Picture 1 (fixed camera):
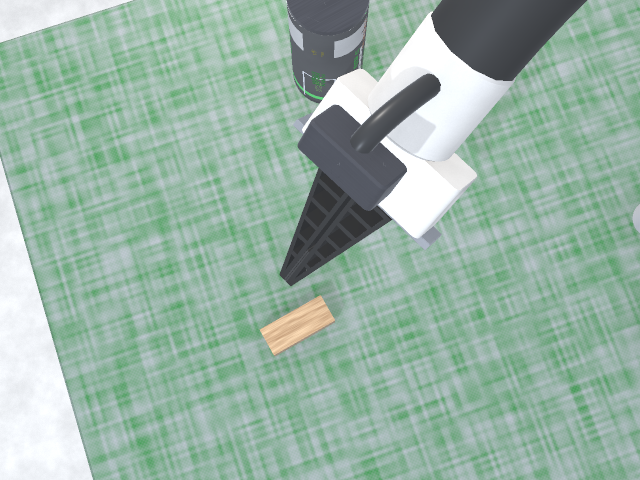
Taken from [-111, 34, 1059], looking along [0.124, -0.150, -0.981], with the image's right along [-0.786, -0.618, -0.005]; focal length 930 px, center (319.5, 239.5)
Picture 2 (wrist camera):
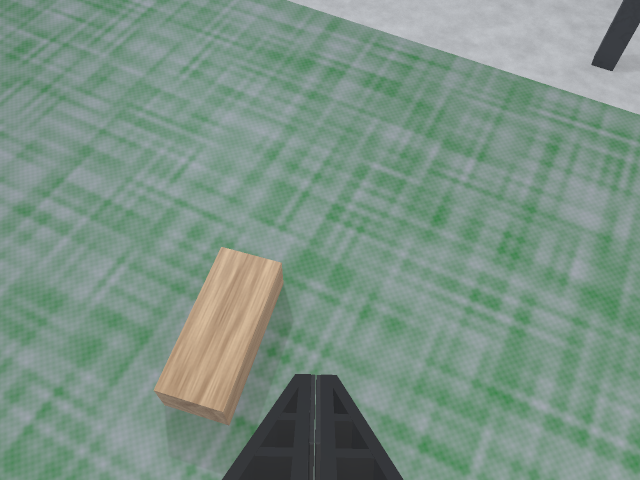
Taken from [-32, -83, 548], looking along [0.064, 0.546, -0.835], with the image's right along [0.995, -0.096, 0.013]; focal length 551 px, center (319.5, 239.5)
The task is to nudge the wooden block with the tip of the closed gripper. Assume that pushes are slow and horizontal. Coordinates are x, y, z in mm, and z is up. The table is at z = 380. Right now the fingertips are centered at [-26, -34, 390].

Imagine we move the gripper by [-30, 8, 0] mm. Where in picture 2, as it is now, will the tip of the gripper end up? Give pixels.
[209, 381]

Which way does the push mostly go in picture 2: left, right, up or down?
left

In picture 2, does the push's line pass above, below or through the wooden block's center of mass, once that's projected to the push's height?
Below it

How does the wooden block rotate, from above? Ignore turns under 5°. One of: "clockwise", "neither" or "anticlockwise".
clockwise

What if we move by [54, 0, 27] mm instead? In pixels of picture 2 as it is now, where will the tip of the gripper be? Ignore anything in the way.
[528, 344]

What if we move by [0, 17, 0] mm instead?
[310, 344]
